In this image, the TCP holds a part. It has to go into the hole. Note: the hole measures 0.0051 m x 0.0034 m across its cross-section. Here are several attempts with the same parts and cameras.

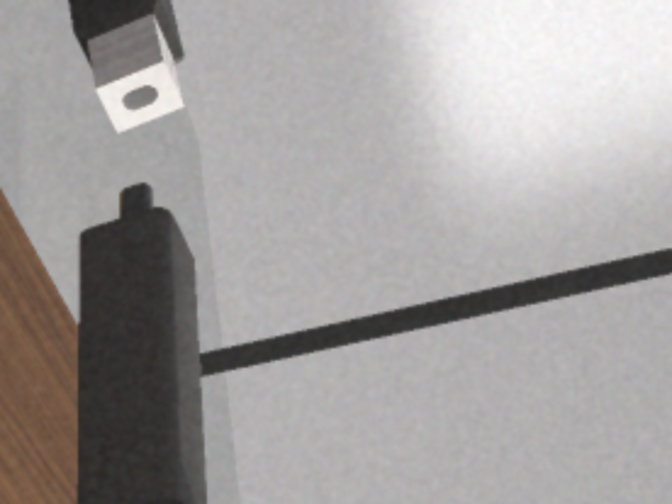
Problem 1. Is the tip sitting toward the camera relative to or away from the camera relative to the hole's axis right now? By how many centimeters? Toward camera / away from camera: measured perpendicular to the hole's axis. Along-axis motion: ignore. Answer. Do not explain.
Toward, 0.21 cm
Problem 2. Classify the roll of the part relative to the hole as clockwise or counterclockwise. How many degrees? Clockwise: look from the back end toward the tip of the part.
0 degrees
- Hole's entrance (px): (140, 98)

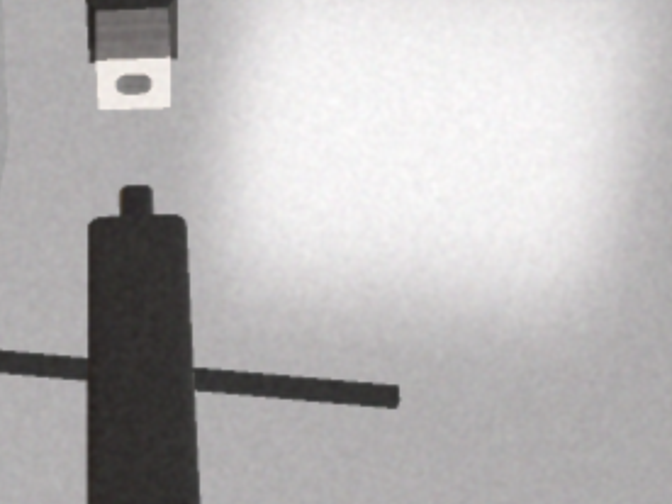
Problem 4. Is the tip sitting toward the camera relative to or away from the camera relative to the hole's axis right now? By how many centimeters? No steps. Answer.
0.00 cm
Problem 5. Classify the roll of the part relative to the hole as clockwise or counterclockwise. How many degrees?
0 degrees
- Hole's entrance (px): (133, 84)

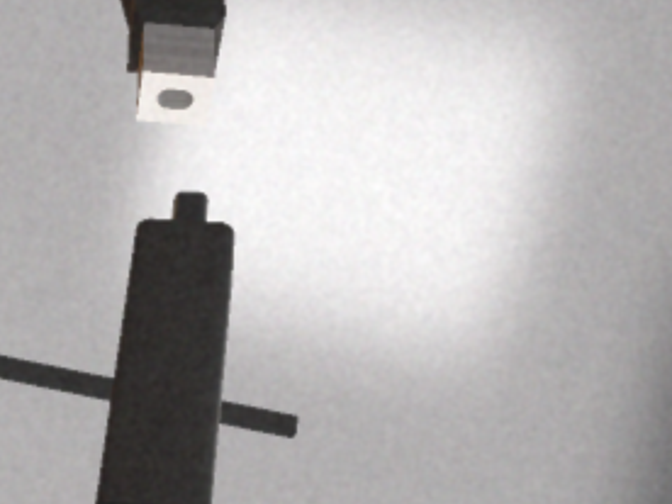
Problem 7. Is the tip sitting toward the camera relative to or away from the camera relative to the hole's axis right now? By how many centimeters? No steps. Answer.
Toward, 0.23 cm
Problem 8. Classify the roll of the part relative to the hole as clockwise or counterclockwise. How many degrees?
Counterclockwise, 7 degrees
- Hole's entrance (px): (175, 99)

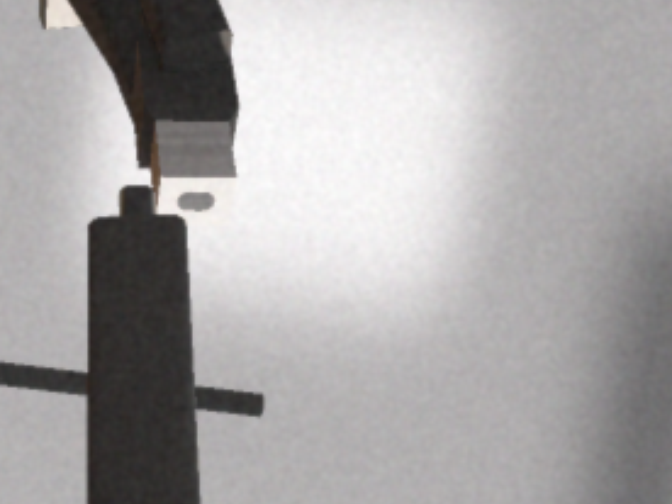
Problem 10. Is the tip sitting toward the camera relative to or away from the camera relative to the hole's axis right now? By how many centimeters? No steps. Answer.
Toward, 0.71 cm
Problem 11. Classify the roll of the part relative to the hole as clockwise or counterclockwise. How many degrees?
Counterclockwise, 6 degrees
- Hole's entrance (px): (195, 201)

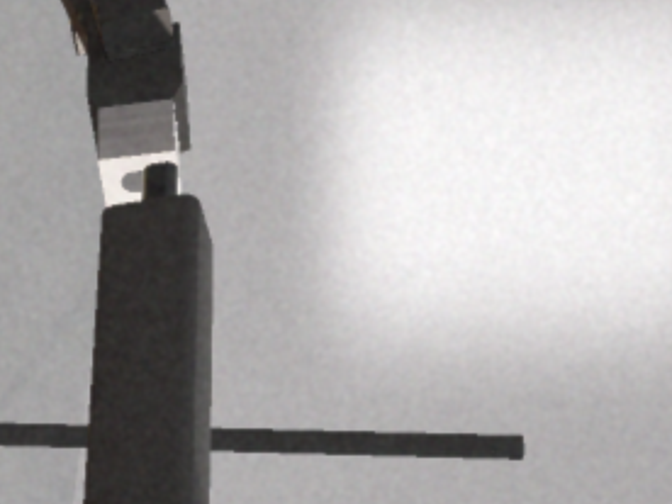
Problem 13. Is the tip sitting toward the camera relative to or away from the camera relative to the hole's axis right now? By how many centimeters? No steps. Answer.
Toward, 0.60 cm
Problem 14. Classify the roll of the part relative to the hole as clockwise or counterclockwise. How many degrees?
Counterclockwise, 7 degrees
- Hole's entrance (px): (140, 181)

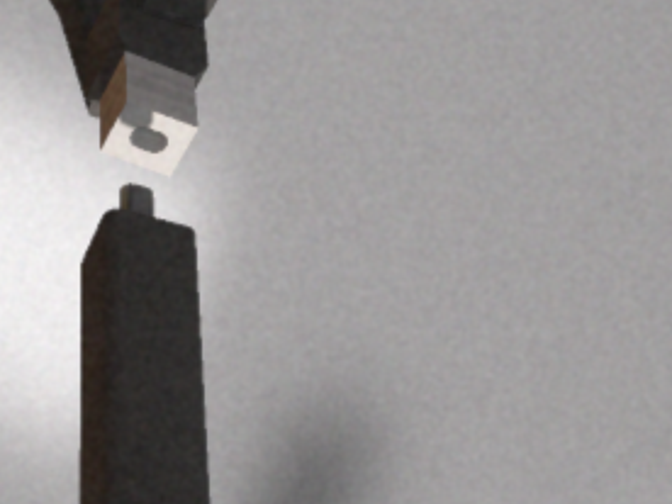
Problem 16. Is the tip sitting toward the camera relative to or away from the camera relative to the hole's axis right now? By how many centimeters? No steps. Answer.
Away, 0.34 cm
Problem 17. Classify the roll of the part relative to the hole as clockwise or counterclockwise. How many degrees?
Counterclockwise, 5 degrees
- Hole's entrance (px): (148, 140)

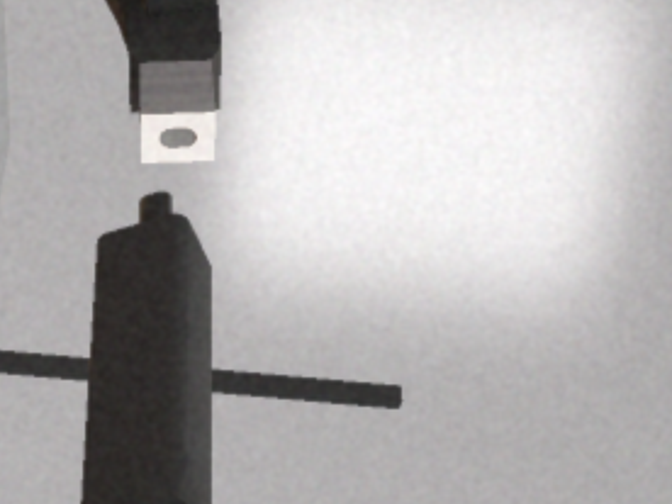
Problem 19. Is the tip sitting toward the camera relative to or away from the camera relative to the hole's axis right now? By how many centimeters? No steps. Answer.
Toward, 0.28 cm
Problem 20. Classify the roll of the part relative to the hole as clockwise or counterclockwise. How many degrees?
Counterclockwise, 21 degrees
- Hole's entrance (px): (178, 138)
